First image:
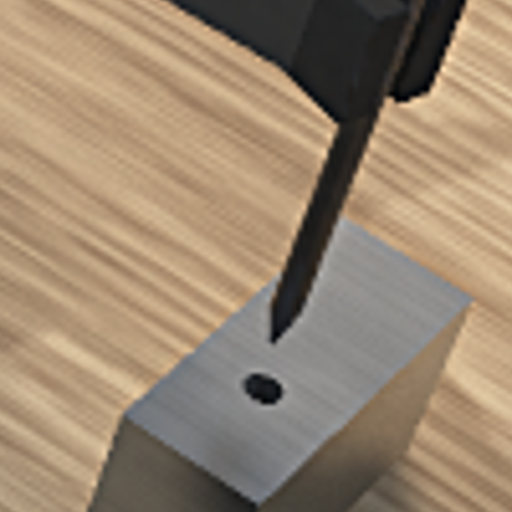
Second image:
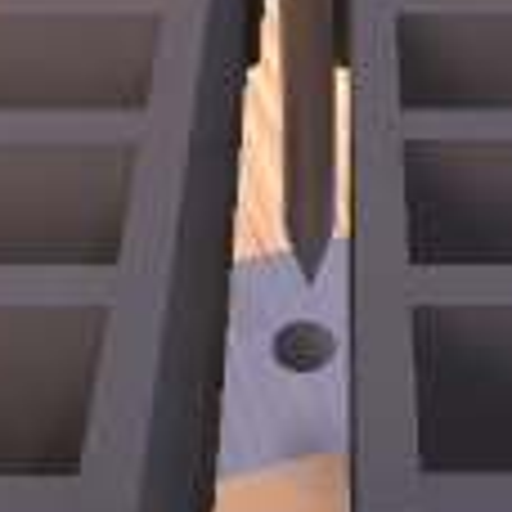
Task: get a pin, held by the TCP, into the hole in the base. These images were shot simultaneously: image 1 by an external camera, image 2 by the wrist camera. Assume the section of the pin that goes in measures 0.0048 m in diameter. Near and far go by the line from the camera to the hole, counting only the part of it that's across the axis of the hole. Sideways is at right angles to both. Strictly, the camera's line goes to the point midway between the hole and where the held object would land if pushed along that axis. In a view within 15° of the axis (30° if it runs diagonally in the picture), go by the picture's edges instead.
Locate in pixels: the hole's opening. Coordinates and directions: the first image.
(262, 389)
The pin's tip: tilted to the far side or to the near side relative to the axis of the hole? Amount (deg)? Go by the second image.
0 deg
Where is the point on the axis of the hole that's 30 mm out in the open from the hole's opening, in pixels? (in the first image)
(322, 238)
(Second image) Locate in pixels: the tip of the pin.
(309, 282)
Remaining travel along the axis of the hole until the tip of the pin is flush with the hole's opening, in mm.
9 mm
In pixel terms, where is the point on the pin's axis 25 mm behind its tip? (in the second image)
(308, 57)
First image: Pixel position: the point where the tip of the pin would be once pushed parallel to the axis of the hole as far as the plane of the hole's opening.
(255, 386)
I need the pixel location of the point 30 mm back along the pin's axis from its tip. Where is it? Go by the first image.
(332, 188)
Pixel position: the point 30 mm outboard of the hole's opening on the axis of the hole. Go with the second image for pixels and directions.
(301, 86)
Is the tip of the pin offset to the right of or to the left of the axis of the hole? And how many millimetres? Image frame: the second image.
right, 1 mm
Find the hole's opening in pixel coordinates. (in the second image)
(303, 346)
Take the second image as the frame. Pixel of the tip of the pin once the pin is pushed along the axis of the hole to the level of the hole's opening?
(309, 354)
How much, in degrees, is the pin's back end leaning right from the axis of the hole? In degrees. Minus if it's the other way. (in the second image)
0
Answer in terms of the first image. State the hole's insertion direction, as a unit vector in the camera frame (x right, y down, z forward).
[-0.16, 0.66, 0.73]
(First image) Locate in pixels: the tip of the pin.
(272, 342)
